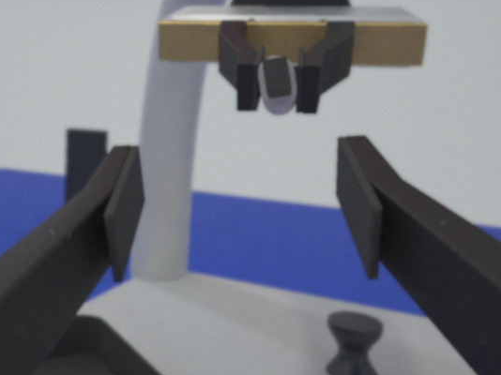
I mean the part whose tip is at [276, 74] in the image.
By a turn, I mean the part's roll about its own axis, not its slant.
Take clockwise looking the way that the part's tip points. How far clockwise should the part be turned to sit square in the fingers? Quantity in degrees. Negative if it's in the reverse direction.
-12

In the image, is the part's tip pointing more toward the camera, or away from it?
Toward

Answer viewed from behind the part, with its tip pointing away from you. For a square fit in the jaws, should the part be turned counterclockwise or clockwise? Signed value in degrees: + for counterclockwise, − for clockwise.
+12
